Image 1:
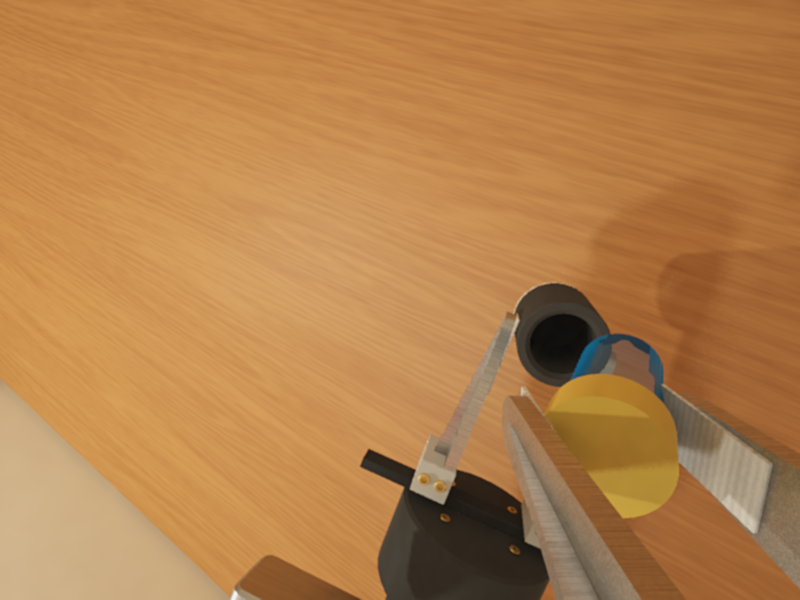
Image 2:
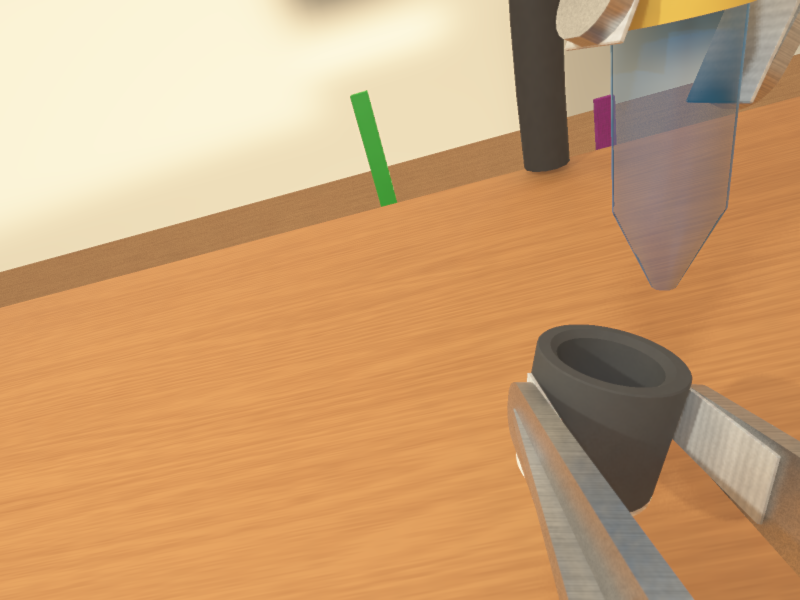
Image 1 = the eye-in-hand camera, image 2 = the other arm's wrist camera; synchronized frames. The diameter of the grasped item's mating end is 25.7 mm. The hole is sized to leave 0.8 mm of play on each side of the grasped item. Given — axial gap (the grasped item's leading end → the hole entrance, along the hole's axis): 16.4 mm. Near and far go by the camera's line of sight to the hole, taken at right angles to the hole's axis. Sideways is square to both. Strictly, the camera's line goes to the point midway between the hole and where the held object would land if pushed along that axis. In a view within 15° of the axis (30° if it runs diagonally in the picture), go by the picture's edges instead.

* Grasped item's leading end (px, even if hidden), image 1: (624, 348)
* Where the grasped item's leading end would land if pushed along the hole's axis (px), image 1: (613, 334)
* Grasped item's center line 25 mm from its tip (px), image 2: (667, 199)
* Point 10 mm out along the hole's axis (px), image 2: (619, 321)
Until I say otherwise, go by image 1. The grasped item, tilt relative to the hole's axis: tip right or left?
Right
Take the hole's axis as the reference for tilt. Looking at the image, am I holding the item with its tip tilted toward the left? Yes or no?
No
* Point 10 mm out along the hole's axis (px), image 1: (567, 354)
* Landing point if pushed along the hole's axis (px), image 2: (648, 337)
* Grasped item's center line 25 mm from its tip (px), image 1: (619, 372)
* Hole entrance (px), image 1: (563, 345)
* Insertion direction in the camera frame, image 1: [0.20, -0.25, 0.95]
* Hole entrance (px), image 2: (610, 354)
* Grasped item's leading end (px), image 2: (663, 284)
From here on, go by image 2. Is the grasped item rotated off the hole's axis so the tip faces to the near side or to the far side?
Far side
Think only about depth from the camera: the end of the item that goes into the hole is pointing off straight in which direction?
Away from the camera
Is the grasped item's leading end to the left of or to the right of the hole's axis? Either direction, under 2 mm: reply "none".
Right
